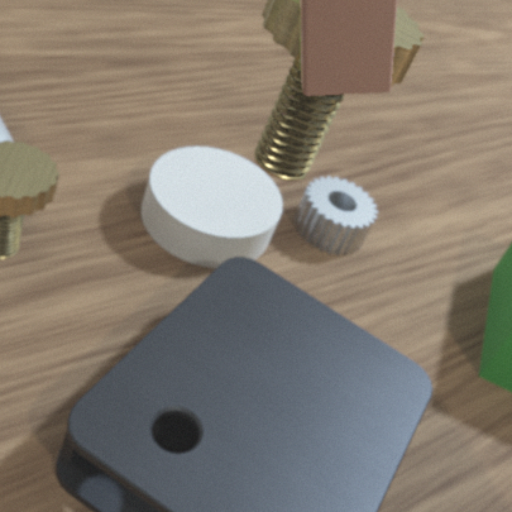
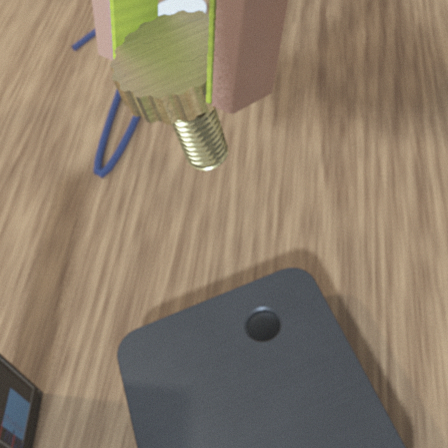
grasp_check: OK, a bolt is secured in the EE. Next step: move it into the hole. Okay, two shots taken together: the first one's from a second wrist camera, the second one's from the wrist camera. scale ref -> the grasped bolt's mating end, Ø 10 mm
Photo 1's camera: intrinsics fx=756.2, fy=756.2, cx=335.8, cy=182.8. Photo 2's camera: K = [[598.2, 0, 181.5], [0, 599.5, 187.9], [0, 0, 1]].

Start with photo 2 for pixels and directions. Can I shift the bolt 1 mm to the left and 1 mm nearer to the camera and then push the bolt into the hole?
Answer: No. Swing the bolt's top 4° further from the camera, pivoting on its leading end. Then make that move, and push it straight in.
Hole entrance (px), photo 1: [176, 429]
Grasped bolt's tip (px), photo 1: [280, 163]
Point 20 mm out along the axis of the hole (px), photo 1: [198, 376]
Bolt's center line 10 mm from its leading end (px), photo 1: [301, 116]
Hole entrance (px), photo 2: [262, 324]
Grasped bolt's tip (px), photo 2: [207, 154]
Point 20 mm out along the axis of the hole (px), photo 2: [251, 292]
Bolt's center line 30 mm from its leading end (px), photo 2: [171, 53]
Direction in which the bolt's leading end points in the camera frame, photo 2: [0.26, 0.58, 0.77]
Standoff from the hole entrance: 80 mm
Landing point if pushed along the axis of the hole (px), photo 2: [265, 321]
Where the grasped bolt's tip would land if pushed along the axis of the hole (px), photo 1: [172, 428]
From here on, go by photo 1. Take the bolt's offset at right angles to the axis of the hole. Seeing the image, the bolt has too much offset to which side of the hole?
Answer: The left
